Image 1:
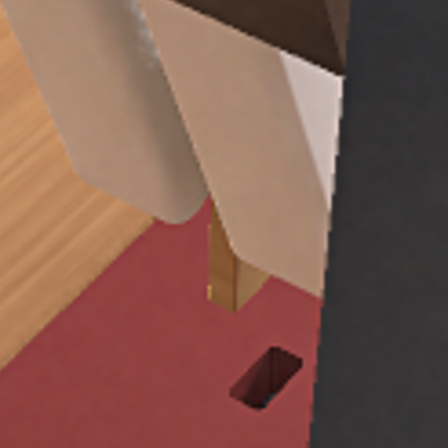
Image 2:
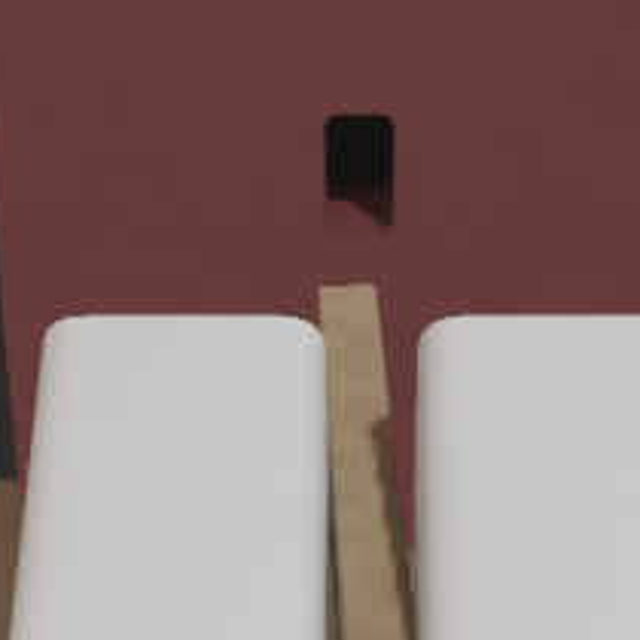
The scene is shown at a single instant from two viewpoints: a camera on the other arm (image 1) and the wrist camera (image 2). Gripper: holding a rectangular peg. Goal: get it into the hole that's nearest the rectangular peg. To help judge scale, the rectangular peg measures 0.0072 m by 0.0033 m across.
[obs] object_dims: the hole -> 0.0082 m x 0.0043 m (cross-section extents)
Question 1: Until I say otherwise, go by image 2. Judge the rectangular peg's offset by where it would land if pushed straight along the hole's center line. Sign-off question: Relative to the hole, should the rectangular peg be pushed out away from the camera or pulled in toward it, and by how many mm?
In toward the camera, 2.8 mm
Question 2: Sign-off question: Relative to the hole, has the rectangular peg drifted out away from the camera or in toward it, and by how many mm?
Out away from the camera, 2.8 mm
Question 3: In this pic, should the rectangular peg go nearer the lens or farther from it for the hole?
Nearer
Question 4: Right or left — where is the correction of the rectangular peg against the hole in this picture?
Right
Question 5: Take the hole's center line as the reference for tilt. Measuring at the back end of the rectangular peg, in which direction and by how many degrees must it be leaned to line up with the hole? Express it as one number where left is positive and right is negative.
+3°
